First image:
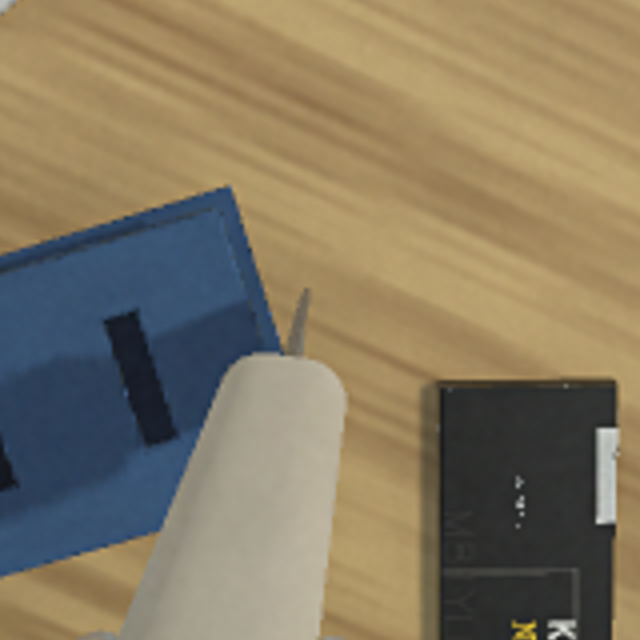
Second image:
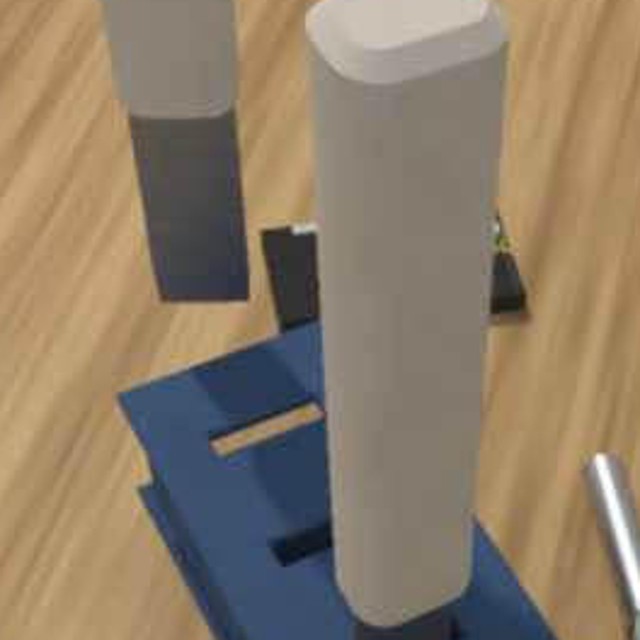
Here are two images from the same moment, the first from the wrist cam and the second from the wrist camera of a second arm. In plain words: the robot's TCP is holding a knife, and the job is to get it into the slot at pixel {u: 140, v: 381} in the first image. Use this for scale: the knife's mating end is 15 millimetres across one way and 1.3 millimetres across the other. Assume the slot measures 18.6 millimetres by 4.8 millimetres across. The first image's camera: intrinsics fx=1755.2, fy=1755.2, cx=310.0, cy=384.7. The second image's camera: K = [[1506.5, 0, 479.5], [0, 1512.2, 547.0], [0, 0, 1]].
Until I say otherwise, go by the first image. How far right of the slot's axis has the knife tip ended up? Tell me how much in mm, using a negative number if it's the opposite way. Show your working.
Tip at (301, 342), slot at (140, 381)
Gap along the axis ≈ 6.8 mm
Pushed straight in, it lands at (302, 331)
Its miss has a component of 162.6 px right
Scale that way ≈ 7.51 px/mm
Offset = 162.6 / 7.51 = 21.7 mm
So: +21.7
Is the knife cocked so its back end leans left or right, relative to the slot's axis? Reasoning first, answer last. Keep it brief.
Tip at (301, 342)
50 mm back along its center line: (274, 451)
If it were straight, that would be at (291, 444)
The difference has a component of 17.1 px left
At about 9.89 px/mm, that's 17.1 / 9.89 = 1.7 mm
Its back end leans asin(1.7 / 50) = 2° that way, so its tip points right
So: left
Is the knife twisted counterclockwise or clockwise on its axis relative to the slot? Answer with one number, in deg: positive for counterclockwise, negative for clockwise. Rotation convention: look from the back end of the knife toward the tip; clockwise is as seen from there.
-24
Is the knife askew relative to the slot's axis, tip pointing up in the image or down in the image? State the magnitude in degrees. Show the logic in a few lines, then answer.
Tip at (301, 342)
50 mm back along its center line: (274, 451)
If it were straight, that would be at (291, 444)
The difference has a component of 6.3 px down in the image
At about 9.54 px/mm, that's 6.3 / 9.54 = 0.7 mm
Its back end leans asin(0.7 / 50) = 1° that way, so its tip points up in the image
So: up, 1°
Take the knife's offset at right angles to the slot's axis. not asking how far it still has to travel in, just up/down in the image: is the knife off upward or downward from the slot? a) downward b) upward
b
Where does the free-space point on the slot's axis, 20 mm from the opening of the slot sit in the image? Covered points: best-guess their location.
(122, 419)
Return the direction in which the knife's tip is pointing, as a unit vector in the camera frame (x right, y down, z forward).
[0.05, -0.24, 0.97]
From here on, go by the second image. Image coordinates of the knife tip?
(205, 301)
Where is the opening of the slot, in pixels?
(268, 424)
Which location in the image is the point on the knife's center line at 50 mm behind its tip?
(173, 46)
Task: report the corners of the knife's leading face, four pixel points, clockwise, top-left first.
(161, 300), (249, 299), (249, 302), (161, 303)
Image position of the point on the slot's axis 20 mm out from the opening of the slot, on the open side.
(258, 337)
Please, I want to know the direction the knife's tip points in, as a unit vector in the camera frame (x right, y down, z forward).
[-0.07, 0.55, 0.83]
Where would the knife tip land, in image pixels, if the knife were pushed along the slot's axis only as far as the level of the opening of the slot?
(209, 330)
